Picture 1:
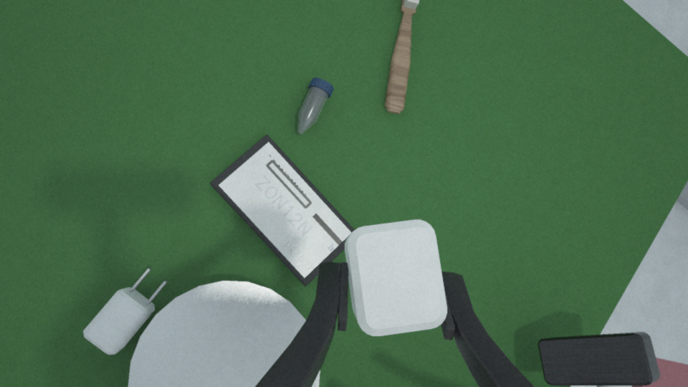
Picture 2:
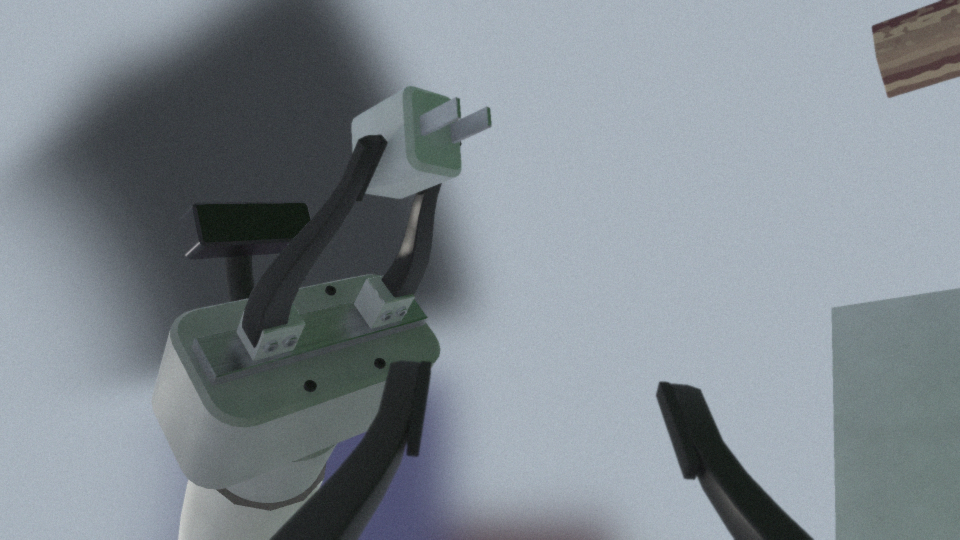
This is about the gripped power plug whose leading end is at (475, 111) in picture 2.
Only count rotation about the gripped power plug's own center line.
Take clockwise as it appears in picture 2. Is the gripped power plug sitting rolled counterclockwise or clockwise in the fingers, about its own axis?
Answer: clockwise

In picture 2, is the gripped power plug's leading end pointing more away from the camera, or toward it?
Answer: toward

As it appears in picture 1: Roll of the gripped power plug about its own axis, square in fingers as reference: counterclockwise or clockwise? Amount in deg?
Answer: counterclockwise, 12°

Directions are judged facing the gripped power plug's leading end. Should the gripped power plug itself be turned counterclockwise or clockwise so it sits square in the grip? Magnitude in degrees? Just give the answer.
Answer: counterclockwise, 12°
